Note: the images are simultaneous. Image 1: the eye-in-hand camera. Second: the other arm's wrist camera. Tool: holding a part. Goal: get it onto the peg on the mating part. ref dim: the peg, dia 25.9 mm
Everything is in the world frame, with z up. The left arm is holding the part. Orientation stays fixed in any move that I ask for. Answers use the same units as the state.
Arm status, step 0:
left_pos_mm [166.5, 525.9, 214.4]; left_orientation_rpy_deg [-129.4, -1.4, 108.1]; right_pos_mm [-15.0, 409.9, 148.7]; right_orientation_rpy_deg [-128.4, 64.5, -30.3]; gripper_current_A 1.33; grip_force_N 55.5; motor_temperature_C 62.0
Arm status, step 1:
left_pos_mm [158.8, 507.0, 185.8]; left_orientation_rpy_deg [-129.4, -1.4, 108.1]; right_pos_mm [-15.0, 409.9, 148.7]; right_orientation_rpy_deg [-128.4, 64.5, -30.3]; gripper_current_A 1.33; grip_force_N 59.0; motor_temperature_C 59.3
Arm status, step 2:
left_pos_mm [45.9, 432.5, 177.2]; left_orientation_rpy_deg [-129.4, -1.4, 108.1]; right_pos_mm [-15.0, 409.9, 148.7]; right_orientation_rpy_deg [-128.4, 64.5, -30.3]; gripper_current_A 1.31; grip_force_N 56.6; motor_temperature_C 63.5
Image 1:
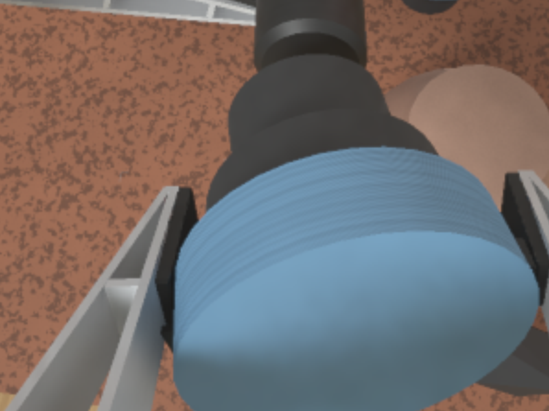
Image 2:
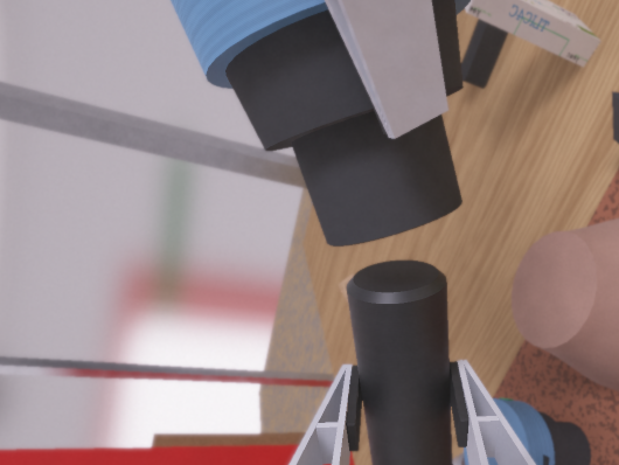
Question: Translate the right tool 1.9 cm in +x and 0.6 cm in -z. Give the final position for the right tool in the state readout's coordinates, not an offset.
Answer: [4.0, 409.9, 142.7]
